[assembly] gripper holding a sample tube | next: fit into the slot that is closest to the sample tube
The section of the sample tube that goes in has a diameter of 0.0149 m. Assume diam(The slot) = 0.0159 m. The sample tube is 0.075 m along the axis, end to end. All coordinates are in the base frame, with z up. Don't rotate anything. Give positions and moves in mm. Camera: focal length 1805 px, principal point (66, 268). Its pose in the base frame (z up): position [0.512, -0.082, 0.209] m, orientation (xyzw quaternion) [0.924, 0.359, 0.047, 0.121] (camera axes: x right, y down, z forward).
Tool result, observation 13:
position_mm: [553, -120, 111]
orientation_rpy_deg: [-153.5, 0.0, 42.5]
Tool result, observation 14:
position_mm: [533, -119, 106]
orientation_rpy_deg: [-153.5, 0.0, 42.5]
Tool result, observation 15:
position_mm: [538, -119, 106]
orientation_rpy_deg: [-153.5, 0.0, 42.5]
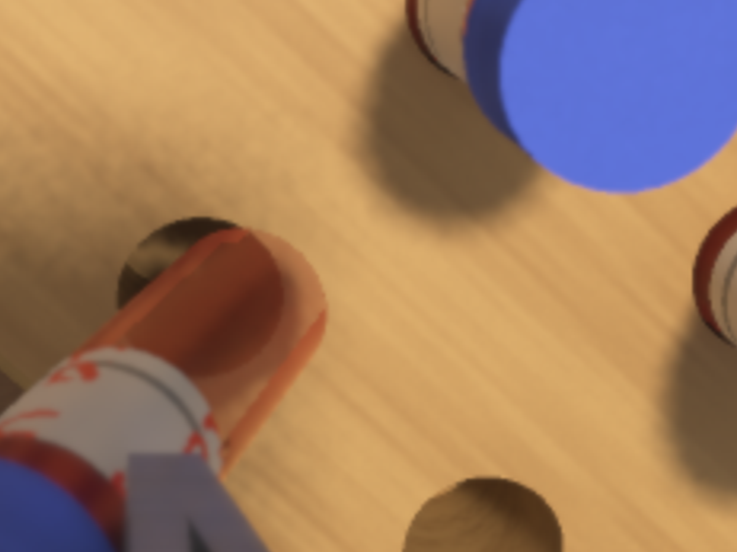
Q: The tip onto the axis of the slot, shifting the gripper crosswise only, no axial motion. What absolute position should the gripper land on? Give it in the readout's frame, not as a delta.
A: [536, -123, 106]
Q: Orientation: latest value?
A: [-153.5, 0.0, 42.5]
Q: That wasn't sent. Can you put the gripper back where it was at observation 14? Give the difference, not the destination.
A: [-5, 0, 0]
